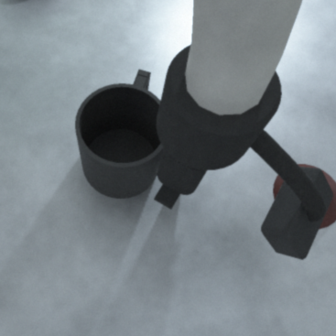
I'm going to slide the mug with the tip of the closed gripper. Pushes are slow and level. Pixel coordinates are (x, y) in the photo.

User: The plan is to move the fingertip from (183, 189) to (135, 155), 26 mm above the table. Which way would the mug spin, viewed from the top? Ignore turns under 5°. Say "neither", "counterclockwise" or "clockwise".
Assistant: neither
